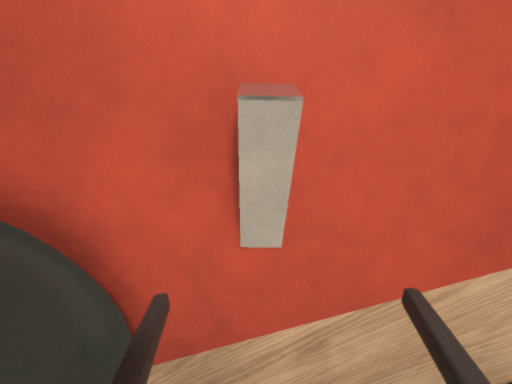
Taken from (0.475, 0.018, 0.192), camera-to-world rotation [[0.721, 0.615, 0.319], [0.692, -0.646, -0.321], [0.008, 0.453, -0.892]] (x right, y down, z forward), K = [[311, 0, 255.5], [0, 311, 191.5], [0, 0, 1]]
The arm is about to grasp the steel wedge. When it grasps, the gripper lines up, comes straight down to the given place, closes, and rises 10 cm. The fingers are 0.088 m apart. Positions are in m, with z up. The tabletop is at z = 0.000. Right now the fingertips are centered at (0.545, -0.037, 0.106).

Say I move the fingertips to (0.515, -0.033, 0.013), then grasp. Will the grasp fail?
No
